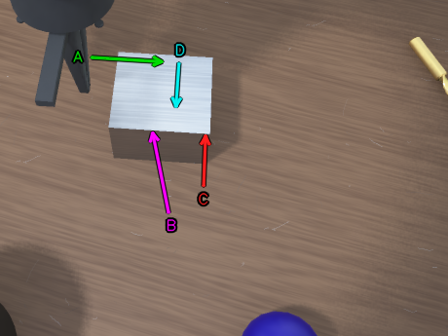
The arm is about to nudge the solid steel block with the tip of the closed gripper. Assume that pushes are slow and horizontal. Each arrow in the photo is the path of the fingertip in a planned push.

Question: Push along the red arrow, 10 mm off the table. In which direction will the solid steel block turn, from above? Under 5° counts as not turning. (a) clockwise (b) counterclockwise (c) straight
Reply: b

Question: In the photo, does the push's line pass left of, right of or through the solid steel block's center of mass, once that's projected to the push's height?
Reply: Right of it

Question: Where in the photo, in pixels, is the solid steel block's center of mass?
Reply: (162, 108)

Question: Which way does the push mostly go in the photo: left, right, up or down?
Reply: up

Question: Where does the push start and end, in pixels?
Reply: From (203, 185) to (205, 136)
